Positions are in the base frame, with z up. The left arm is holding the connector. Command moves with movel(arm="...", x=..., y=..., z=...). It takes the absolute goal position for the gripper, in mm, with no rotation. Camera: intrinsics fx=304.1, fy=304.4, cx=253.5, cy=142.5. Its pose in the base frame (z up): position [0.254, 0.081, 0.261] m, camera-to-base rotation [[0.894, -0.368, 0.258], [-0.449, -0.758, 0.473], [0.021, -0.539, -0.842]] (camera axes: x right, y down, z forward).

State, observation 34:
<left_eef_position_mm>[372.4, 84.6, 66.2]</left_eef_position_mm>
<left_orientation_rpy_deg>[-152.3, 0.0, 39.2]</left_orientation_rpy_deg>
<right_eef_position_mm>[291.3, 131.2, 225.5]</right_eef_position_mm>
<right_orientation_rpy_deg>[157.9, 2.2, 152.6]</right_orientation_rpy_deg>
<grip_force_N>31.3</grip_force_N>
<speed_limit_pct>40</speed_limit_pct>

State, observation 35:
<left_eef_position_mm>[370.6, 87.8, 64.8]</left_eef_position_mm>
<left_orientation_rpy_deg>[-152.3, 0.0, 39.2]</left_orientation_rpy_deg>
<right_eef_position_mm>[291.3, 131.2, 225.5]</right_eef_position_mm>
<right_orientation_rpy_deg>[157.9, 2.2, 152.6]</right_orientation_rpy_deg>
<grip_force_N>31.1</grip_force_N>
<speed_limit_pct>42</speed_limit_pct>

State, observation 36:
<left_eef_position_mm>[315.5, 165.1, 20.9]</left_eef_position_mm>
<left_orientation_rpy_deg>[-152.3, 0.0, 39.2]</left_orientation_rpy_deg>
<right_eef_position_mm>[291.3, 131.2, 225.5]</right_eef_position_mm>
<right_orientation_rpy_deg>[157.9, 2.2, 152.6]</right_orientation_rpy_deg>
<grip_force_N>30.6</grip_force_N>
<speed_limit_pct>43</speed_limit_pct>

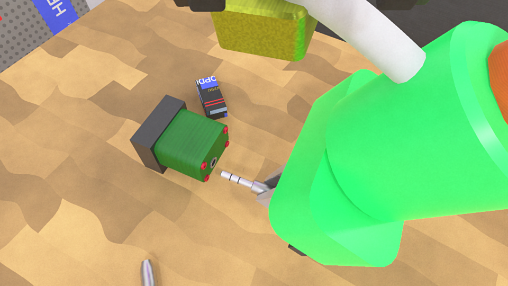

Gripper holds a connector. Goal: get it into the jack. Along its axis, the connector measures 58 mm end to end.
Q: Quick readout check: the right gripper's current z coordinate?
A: 225.5 mm
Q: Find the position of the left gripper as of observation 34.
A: [372.4, 84.6, 66.2]
